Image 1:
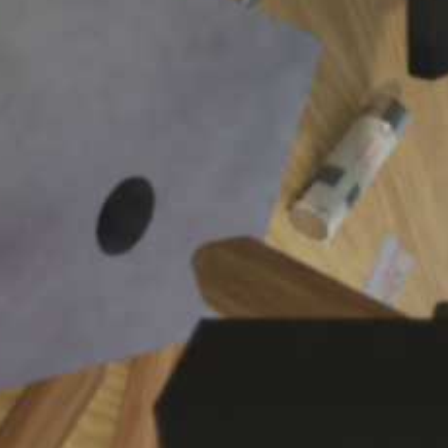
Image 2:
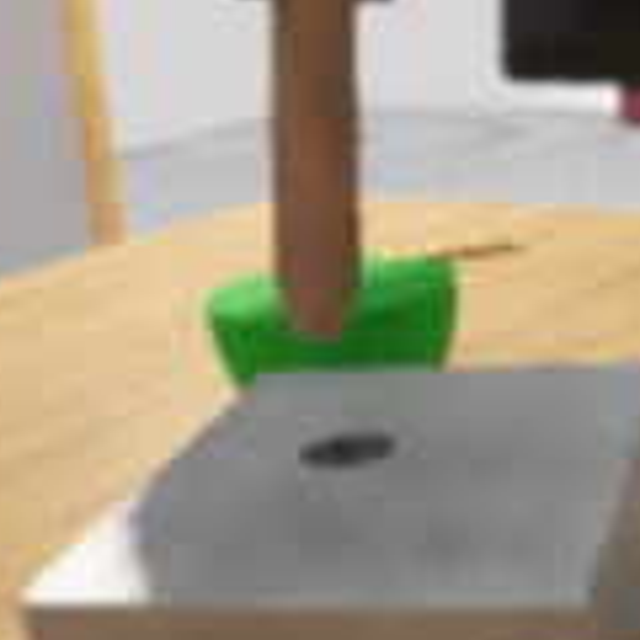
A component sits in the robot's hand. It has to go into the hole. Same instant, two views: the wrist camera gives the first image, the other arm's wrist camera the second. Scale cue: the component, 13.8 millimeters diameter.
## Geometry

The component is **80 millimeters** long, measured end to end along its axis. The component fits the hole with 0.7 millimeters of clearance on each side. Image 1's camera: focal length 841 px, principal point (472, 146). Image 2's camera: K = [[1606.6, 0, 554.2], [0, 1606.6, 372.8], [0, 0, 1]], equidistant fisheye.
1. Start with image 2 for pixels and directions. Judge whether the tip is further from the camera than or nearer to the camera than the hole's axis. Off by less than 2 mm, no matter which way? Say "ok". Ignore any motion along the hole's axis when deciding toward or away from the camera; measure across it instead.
ok

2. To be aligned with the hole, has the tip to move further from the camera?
no

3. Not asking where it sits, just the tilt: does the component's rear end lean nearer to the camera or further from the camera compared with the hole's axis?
further

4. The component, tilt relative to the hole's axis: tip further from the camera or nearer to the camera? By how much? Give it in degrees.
nearer, 20°

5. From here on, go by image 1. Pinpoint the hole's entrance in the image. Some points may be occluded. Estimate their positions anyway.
(126, 216)

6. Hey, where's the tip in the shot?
(206, 258)

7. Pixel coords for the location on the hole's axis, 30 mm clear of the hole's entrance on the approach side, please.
(269, 266)

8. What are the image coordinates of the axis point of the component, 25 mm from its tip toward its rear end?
(298, 309)

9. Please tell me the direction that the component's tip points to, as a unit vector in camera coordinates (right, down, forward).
[-0.77, -0.25, 0.59]

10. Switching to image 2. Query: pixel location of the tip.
(319, 338)

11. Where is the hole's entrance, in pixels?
(347, 450)

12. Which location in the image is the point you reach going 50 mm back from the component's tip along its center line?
(313, 21)

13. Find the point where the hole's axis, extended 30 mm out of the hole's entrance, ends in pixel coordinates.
(324, 261)

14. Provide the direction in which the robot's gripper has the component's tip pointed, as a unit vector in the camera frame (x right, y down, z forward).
[0.04, 1.00, -0.07]

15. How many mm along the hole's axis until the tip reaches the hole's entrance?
18.0 mm

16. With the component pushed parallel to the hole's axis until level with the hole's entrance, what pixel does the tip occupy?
(333, 450)

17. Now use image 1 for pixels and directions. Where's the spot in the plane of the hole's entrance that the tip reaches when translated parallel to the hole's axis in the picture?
(122, 227)

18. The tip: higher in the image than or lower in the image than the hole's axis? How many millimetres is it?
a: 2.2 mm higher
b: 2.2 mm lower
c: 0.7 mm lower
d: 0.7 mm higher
b

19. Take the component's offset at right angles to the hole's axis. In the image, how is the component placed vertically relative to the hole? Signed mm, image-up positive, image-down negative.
-2.2 mm
